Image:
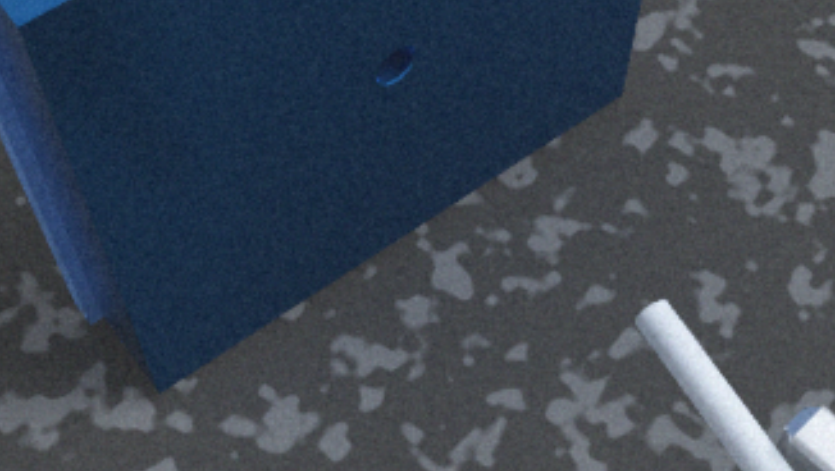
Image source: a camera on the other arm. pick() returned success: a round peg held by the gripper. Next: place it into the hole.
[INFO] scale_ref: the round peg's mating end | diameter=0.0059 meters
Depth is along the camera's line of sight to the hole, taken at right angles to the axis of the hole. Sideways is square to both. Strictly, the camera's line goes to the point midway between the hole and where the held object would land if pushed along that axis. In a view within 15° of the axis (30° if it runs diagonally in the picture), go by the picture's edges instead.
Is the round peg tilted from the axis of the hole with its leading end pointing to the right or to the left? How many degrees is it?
right, 6.7°
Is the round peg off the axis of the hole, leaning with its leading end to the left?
no
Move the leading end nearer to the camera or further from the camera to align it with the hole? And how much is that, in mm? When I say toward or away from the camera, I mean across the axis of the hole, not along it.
nearer, 3 mm
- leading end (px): (650, 312)
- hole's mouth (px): (396, 66)
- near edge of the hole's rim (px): (388, 57)
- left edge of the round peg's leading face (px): (635, 323)
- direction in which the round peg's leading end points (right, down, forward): [-0.49, -0.75, 0.44]
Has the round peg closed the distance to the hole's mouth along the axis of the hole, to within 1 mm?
no
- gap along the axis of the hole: 60 mm
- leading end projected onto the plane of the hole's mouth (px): (413, 60)
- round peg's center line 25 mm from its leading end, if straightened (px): (766, 434)
